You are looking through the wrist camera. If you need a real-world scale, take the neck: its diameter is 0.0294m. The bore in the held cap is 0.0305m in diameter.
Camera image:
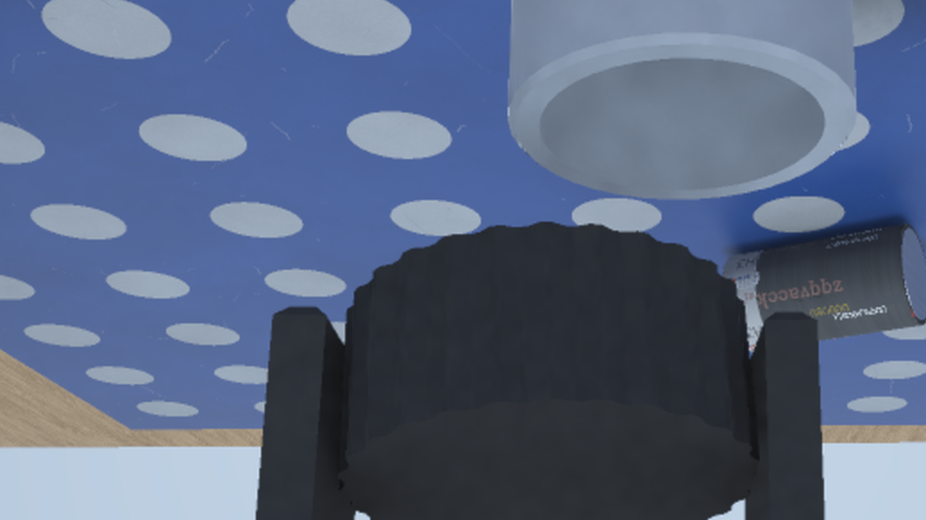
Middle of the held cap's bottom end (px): (547,328)
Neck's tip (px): (681,131)
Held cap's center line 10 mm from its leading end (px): (550,432)
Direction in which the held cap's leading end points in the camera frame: [-0.05, -0.90, 0.43]
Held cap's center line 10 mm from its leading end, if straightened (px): (545,438)
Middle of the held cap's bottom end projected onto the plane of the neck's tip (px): (551,177)
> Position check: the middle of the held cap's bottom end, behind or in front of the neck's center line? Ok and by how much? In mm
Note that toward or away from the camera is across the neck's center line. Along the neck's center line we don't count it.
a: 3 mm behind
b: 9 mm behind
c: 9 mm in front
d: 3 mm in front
b
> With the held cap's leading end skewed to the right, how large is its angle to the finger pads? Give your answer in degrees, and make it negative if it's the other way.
-3
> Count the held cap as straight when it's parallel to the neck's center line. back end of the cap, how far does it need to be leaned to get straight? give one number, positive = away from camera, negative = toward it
+9°
